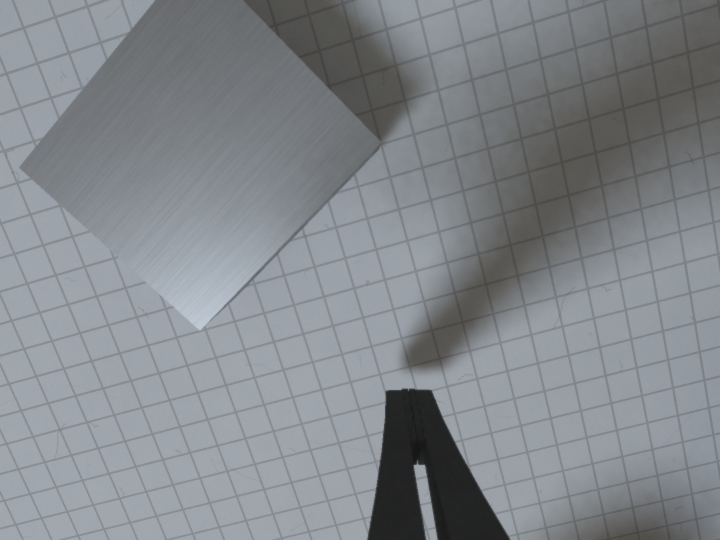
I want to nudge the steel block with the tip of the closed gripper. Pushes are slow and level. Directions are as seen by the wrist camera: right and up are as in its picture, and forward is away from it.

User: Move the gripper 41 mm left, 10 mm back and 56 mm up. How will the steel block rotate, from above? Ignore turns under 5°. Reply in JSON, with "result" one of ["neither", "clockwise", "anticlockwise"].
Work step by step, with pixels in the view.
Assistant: The push goes from [408, 397] to [269, 213].
In the view, it goes mostly up.
The center of mass is at [220, 157]. Projected to the push's height, it's at [225, 158].
The push's line passes through the center of mass.
Pushing up, through the center of mass, slides it with almost no turn.
Answer: {"result": "neither"}
